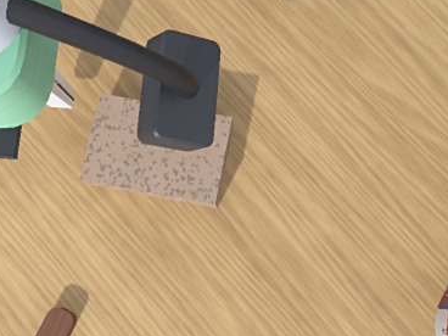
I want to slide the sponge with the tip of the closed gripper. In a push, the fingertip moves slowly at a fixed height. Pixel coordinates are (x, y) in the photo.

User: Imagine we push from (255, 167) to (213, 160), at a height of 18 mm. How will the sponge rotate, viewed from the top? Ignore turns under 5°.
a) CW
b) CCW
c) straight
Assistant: c
